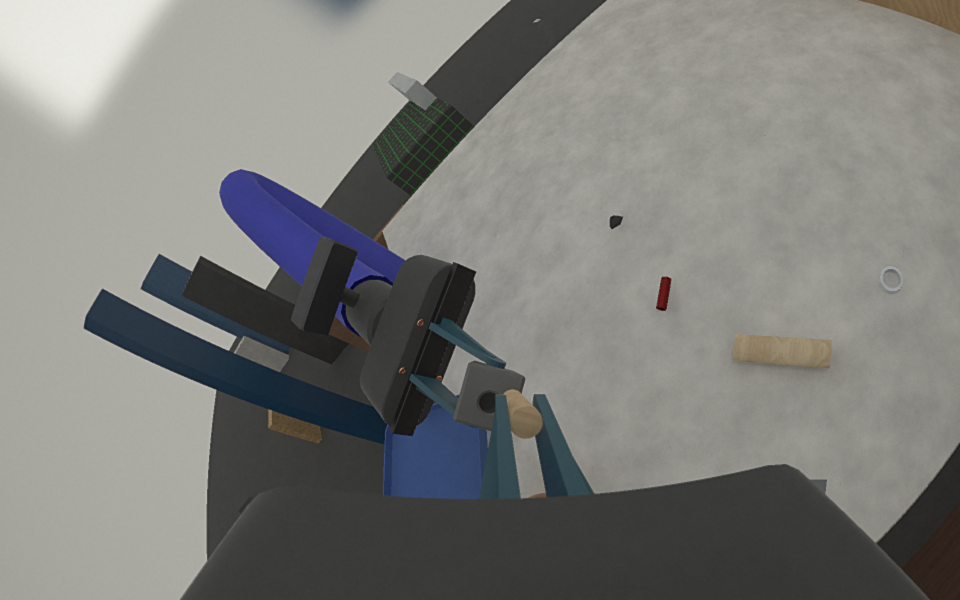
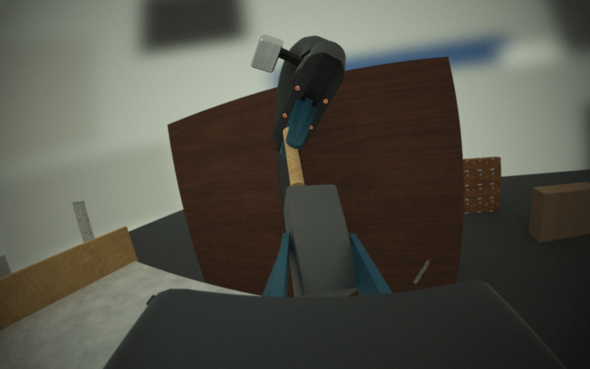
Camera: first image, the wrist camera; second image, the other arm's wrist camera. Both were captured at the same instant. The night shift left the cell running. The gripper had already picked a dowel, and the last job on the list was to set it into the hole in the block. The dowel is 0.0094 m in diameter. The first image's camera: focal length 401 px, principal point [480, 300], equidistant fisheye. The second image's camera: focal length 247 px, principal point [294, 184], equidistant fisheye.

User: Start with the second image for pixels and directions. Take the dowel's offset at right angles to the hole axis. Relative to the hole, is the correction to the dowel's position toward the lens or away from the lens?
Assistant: Toward the lens
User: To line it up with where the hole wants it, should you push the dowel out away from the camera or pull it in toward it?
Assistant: Pull in
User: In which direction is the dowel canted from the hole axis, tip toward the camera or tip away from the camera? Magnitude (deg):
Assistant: 0°
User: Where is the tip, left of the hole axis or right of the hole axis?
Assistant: Left
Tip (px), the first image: [512, 400]
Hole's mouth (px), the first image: [489, 403]
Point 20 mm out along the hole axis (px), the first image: [490, 408]
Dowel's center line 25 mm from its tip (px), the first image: [517, 408]
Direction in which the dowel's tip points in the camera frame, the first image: [0.01, 0.14, 0.99]
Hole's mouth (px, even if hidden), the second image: [310, 197]
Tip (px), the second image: [297, 186]
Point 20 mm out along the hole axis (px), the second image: [305, 172]
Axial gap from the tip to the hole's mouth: 15 mm
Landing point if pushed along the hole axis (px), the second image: [300, 205]
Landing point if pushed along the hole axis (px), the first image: [510, 397]
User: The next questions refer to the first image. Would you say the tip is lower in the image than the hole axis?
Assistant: No
